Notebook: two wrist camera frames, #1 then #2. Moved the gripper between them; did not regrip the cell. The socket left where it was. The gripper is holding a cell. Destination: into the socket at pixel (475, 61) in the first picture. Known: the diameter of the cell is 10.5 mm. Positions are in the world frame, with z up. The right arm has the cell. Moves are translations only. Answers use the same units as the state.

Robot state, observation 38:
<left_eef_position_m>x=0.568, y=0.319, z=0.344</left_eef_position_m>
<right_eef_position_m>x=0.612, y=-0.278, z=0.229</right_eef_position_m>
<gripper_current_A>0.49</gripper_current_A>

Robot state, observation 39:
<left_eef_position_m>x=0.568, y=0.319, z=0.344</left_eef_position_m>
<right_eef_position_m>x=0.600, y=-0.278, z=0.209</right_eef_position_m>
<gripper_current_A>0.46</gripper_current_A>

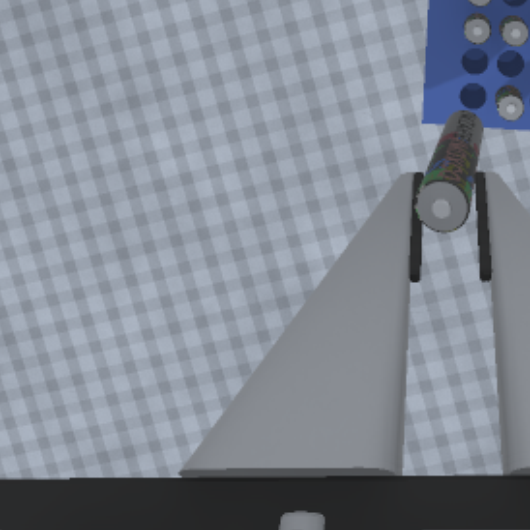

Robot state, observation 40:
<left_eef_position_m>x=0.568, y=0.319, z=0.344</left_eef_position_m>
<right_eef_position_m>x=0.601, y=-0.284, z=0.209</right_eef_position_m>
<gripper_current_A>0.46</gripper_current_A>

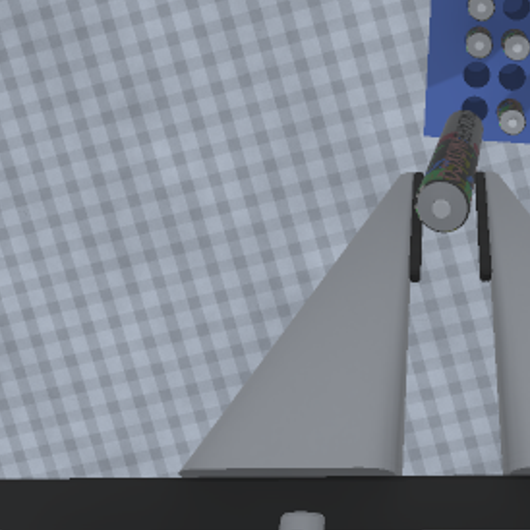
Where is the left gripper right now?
x=0.568, y=0.319, z=0.344
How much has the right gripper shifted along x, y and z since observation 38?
x=-0.011, y=-0.006, z=-0.020
